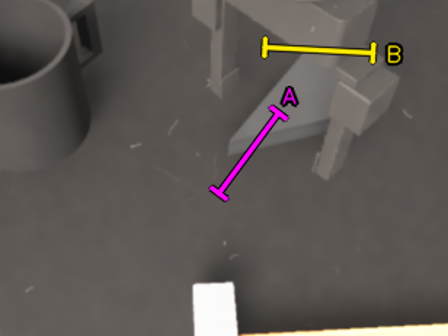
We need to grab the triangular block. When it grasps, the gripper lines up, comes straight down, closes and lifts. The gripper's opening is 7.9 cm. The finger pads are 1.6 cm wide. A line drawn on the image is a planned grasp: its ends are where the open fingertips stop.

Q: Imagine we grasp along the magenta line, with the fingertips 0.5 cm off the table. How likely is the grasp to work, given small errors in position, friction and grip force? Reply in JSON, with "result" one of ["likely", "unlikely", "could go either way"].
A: {"result": "unlikely"}
